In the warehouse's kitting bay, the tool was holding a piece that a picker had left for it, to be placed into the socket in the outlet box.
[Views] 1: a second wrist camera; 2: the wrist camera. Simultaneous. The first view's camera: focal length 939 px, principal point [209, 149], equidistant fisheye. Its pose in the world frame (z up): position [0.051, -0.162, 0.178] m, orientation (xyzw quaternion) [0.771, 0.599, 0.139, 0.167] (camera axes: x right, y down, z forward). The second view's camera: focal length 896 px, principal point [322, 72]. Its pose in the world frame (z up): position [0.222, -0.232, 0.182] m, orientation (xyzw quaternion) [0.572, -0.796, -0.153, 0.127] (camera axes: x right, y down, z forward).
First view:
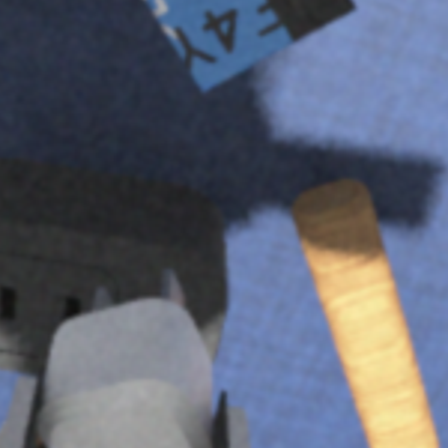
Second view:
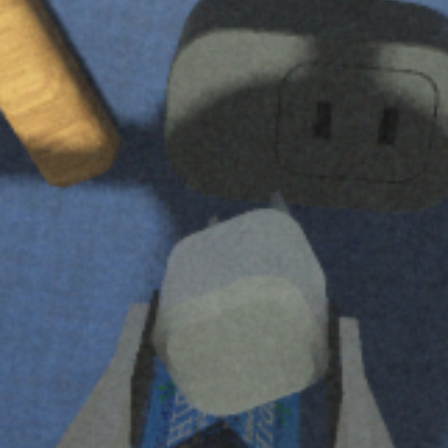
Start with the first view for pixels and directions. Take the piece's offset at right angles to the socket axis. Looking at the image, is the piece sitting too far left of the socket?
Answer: No
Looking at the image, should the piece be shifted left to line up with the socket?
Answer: Yes
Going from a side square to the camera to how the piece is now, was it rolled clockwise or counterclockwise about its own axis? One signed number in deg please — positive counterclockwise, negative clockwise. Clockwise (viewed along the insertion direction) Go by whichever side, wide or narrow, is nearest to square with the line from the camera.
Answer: 26
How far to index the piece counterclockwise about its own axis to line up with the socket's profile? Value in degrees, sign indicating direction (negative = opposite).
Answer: -29
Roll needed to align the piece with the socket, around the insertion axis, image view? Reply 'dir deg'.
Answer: cw 29
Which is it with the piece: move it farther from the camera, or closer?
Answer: Move it farther from the camera, 16.1 mm.
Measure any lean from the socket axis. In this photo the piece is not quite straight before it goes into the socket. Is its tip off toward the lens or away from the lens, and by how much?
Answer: Toward the lens, 2°
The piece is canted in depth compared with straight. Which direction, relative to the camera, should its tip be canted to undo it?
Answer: Away from the camera
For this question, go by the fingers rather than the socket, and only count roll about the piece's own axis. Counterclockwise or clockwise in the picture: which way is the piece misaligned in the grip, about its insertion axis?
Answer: counterclockwise
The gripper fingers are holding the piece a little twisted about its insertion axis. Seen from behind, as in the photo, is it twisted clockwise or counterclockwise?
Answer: Counterclockwise
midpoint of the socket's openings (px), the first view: [39, 309]
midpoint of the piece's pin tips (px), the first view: [140, 290]
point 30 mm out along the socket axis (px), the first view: [16, 408]
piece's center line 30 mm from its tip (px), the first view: [128, 404]
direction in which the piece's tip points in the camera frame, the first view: [0.00, -0.46, 0.89]
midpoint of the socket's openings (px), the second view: [355, 124]
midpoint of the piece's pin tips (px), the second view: [251, 217]
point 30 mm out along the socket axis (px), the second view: [367, 206]
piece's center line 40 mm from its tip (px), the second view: [241, 357]
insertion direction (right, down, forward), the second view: [-0.03, -0.39, 0.92]
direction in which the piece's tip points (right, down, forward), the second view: [-0.04, -0.35, 0.93]
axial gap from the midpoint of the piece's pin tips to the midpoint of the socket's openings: 11.2 mm
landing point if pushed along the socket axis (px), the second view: [253, 187]
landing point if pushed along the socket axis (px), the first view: [143, 258]
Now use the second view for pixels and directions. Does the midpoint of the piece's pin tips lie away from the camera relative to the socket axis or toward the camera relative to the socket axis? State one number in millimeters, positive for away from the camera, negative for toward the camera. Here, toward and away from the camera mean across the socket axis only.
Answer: 13.4
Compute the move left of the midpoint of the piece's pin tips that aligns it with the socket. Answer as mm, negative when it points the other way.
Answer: -20.1
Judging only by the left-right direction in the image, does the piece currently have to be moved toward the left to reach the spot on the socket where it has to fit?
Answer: No
